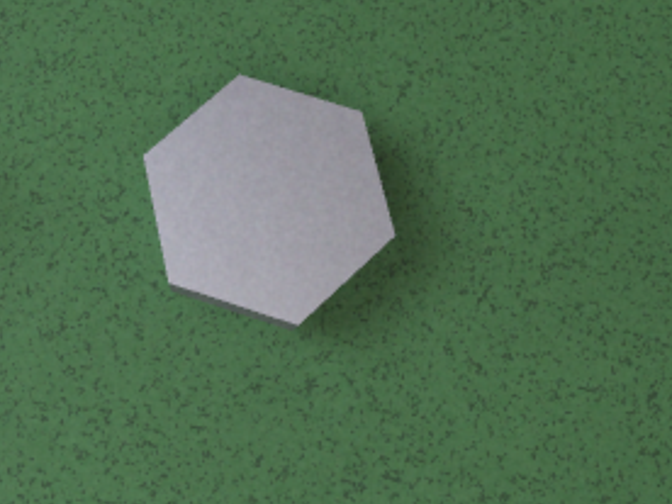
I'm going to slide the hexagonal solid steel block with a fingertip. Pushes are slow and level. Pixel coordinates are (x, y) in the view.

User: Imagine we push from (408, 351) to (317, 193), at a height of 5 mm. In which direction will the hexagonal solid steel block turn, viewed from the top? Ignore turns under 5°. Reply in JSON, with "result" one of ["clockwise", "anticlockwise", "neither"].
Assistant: {"result": "anticlockwise"}

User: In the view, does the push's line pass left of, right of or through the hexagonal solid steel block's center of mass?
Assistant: Right of it
